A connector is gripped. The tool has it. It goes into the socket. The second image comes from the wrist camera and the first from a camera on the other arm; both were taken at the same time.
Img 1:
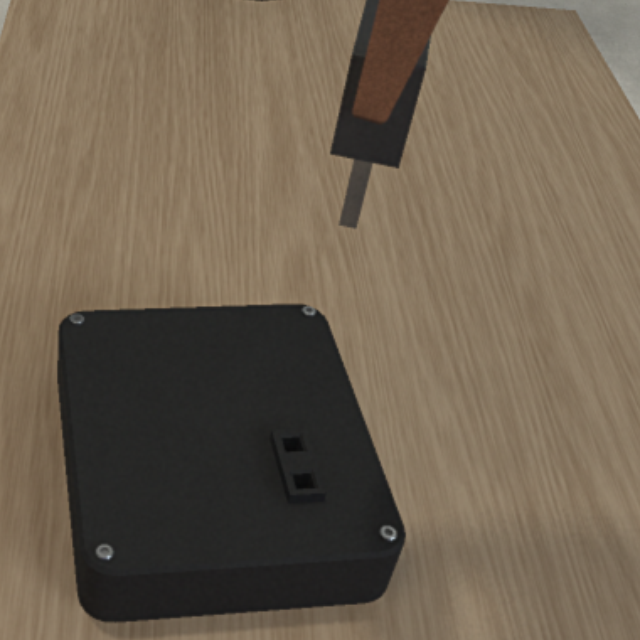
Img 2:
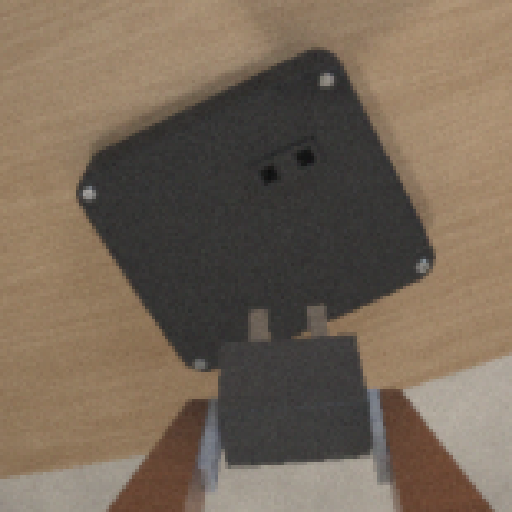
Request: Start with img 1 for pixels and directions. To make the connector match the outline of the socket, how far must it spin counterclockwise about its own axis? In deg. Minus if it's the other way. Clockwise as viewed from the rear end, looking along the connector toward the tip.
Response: +23
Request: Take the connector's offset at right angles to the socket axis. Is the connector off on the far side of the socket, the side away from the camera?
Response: Yes
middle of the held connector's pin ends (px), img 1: (352, 205)
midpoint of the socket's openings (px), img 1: (298, 460)
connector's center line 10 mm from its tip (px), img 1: (361, 165)
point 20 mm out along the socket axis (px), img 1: (312, 406)
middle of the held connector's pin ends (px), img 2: (287, 315)
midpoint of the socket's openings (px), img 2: (286, 167)
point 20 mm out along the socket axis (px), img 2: (289, 194)
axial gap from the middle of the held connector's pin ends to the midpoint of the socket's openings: 77.8 mm
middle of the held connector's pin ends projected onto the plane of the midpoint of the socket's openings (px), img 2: (278, 174)
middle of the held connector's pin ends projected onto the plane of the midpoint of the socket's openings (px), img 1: (291, 451)
